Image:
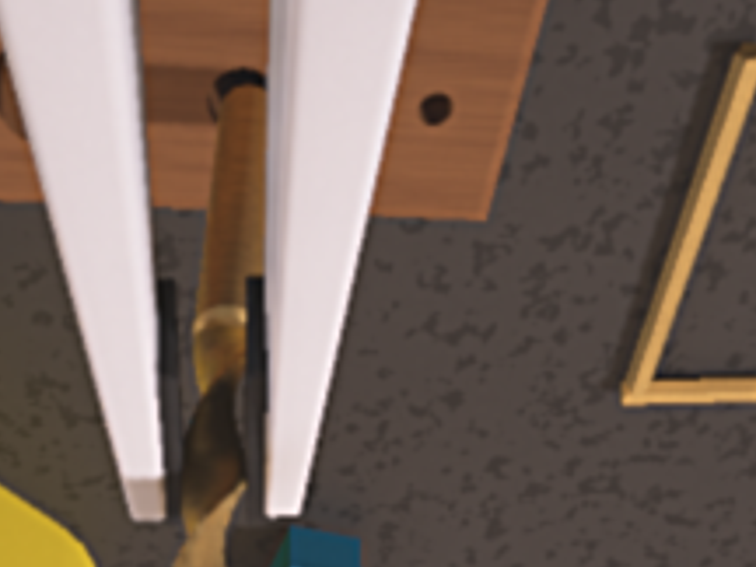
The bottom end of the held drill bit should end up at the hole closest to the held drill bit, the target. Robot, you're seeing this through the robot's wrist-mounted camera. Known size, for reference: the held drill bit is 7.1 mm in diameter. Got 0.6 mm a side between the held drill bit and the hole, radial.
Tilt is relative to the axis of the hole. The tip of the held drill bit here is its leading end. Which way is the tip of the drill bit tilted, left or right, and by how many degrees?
Right, 2.7 degrees
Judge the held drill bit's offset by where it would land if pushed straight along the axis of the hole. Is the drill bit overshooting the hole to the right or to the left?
right
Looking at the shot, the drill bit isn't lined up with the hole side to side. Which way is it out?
Right
